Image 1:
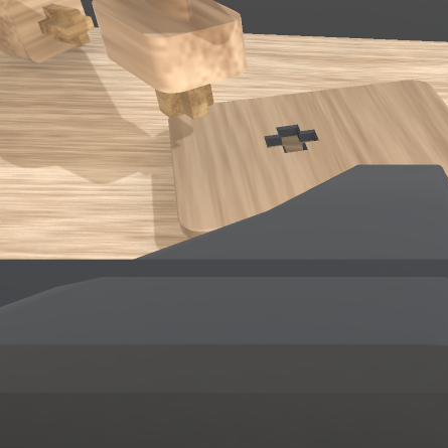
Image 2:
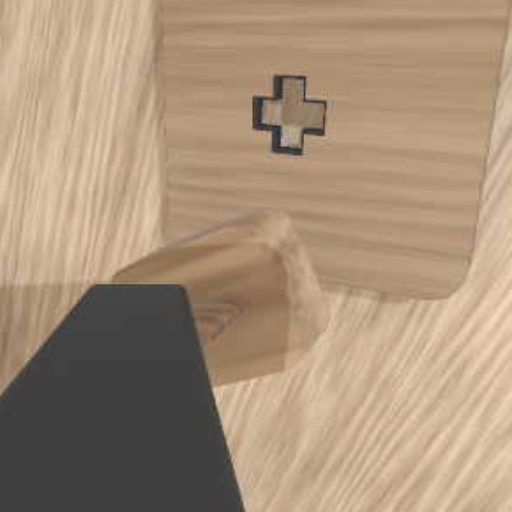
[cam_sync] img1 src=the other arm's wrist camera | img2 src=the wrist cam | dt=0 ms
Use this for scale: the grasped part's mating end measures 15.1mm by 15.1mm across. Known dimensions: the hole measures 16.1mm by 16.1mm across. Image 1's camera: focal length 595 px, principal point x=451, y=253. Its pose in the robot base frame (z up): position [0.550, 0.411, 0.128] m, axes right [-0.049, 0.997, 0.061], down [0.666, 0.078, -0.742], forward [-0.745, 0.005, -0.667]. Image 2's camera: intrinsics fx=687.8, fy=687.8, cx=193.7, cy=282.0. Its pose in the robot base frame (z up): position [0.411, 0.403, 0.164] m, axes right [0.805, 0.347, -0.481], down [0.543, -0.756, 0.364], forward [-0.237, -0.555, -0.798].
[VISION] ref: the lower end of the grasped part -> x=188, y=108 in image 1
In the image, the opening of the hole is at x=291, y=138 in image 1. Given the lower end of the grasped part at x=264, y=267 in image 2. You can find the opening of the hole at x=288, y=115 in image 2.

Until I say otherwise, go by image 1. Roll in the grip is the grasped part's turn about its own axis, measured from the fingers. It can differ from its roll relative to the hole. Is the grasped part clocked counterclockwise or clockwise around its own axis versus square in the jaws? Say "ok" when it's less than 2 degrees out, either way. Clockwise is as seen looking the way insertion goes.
Counterclockwise

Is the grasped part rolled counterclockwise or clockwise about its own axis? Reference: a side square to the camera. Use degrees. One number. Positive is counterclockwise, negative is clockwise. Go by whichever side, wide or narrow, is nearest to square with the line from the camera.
26

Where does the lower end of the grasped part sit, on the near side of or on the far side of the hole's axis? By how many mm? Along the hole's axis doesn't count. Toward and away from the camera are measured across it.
3.5 mm to the near side

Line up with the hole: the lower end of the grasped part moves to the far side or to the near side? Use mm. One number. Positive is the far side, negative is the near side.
3.5

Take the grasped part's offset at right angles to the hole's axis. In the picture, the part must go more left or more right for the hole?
More right

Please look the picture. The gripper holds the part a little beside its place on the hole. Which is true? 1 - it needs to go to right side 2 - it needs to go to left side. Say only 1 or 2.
1

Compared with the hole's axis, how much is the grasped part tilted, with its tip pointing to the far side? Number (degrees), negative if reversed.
0

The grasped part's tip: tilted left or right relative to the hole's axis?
Left

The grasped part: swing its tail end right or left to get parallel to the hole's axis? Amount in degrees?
2 degrees left

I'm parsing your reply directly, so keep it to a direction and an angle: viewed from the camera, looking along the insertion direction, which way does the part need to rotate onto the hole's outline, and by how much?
clockwise 28°

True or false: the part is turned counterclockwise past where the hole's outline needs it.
True
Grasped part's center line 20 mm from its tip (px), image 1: x=174, y=45
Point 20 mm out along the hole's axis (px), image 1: x=284, y=85
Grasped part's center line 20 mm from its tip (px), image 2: x=224, y=298
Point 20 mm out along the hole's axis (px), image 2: x=251, y=132
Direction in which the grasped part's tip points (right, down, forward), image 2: [0.49, -0.33, 0.81]
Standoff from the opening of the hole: 17.2 mm
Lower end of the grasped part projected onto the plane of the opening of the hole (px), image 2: x=292, y=243
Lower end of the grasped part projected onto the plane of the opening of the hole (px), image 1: x=200, y=155
